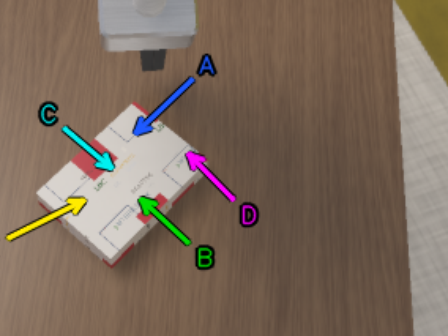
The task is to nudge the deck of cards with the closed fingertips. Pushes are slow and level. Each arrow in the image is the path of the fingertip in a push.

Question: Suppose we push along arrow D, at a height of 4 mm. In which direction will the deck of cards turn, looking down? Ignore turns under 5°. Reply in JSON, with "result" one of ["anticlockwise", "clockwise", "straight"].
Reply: {"result": "anticlockwise"}
